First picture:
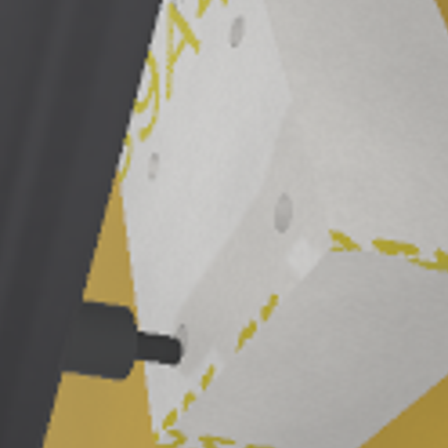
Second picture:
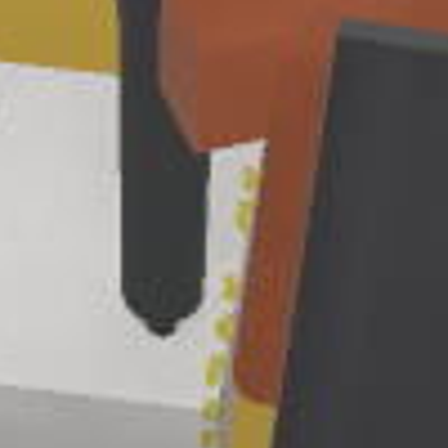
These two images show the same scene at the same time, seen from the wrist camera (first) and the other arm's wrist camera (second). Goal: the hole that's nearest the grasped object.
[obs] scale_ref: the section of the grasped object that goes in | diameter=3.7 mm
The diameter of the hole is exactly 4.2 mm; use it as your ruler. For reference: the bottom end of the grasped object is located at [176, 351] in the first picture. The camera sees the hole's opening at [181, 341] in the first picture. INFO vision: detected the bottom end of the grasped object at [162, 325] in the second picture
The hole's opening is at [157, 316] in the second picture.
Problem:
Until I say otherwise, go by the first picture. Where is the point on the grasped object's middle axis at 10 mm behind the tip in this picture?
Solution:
[102, 340]
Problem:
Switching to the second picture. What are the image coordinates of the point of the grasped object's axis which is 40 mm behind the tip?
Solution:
[165, 105]
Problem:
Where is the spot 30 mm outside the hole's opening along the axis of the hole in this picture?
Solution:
[149, 160]
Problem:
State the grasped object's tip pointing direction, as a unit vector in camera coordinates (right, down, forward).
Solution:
[-0.05, 0.53, 0.84]
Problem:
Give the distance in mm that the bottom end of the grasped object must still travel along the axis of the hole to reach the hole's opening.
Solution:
0.2 mm
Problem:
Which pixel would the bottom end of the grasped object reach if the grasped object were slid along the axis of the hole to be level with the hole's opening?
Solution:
[162, 326]
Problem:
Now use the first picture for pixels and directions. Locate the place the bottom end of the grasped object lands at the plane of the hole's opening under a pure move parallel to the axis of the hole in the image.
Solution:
[177, 351]
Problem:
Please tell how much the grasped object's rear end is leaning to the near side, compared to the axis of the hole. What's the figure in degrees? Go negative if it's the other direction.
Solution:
+2
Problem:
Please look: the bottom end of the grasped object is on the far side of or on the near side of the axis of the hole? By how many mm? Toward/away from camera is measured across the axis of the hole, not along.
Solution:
Far side, 0.7 mm
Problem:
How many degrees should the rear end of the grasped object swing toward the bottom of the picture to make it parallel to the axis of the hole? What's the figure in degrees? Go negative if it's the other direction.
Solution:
-1
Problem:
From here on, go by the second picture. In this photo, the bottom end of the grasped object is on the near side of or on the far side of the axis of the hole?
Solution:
Near side
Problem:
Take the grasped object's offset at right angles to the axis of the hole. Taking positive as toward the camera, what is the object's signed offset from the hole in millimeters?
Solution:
+1.5 mm
